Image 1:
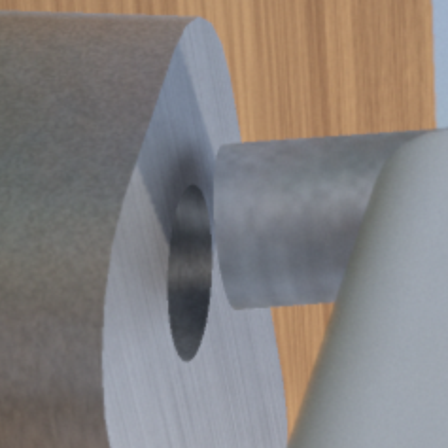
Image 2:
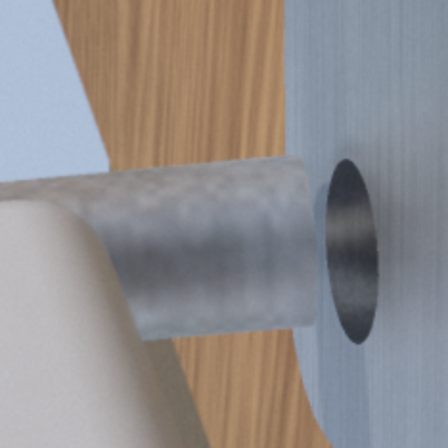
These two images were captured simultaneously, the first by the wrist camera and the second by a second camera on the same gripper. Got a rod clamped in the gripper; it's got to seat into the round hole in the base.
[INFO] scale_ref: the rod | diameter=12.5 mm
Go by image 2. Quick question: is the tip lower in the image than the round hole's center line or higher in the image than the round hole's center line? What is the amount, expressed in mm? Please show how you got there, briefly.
Tip at [303, 240], round hole at [350, 251]
Gap along the axis ≈ 2.0 mm
Pushed straight in, it lands at [331, 238]
Its miss has a component of 14.8 px toward the top of the picture
Scale that way ≈ 14.12 px/mm
Offset = 14.8 / 14.12 = 1.0 mm
Answer: higher, 1.0 mm
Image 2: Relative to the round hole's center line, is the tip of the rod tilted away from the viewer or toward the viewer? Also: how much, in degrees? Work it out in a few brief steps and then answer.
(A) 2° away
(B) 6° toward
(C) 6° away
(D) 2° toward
Tip at [303, 240]
10 mm back along its center line: [162, 252]
If it were straight, that would be at [163, 250]
The difference has a component of 2.9 px away from the viewer
At about 2.62 px/mm, that's 2.9 / 2.62 = 1.1 mm
Its rear end leans asin(1.1 / 10) = 6° that way, so its tip points toward the viewer
Answer: B
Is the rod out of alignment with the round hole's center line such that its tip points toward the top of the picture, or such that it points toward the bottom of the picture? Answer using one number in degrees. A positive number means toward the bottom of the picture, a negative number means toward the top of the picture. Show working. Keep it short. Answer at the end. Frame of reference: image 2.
Tip at [303, 240]
10 mm back along its center line: [162, 252]
If it were straight, that would be at [163, 250]
The difference has a component of 1.7 px toward the bottom of the picture
At about 13.81 px/mm, that's 1.7 / 13.81 = 0.1 mm
Its rear end leans asin(0.1 / 10) = 1° that way, so its tip points toward the top of the picture
Answer: -1
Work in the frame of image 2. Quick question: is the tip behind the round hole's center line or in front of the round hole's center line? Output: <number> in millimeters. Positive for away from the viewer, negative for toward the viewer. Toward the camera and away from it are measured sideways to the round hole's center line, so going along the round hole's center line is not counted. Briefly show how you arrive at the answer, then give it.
Image 2: tip at [303, 240], round hole at [350, 251]
Image 1: tip at [230, 226], round hole at [190, 273]
Let g be the gap along the axis, d the offset away from image 2's camera, and s the offset downward in image 2
s ≈ -1.0 mm
In image 2 it looks 3.2 mm out along the axis: 0.96 g + 0.26 d = 3.2
In image 1 it looks -3.5 mm across the axis (down is positive): -0.86 d - 0.5 s = -3.5
Solving: g = 2.1 mm, d = 4.7 mm
Answer: 4.7
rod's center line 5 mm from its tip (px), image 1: [298, 222]
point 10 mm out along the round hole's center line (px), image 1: [328, 276]
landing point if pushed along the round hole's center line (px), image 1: [203, 226]
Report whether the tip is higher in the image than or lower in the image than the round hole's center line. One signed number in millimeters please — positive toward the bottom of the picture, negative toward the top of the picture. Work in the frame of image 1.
-3.5
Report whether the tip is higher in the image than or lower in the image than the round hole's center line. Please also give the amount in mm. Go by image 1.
higher, 3.5 mm
